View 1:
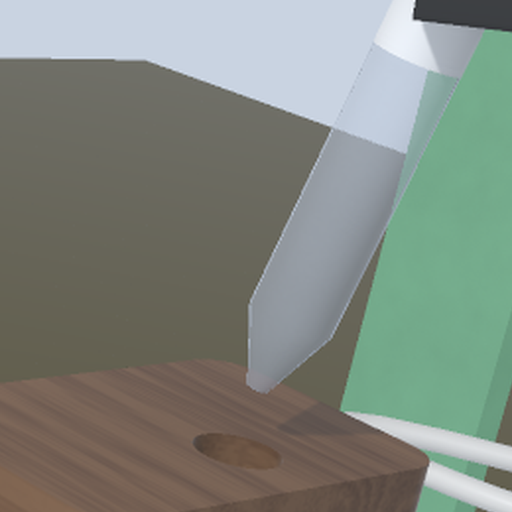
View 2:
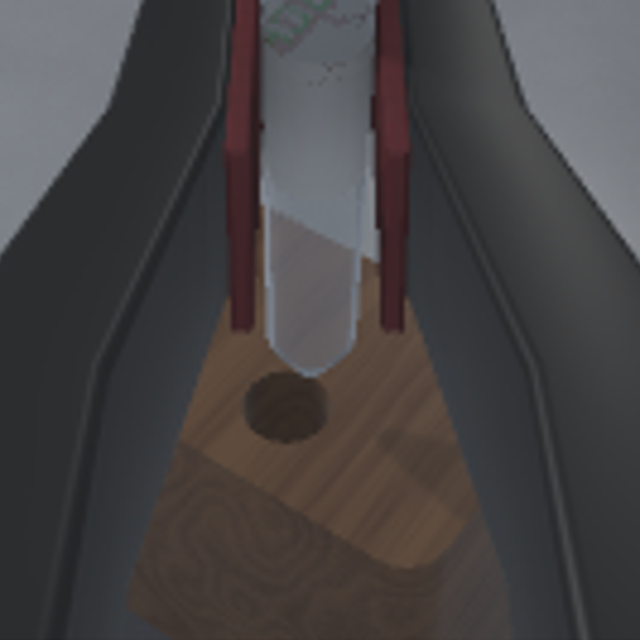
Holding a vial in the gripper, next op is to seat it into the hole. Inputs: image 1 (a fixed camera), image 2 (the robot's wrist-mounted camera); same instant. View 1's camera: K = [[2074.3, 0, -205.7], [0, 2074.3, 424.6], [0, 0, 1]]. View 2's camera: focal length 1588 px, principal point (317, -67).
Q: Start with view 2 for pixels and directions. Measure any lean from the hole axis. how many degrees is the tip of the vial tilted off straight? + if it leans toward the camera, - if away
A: -11°
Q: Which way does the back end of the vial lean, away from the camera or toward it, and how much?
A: Toward the camera, 11 degrees.
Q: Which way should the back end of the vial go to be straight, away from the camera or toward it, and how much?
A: Away from the camera, 11 degrees.
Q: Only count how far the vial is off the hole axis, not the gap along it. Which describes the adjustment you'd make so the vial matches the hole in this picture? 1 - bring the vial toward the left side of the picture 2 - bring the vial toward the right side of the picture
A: 1
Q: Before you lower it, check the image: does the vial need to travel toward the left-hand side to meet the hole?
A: Yes
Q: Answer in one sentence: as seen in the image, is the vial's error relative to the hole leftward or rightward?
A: Its error is rightward.
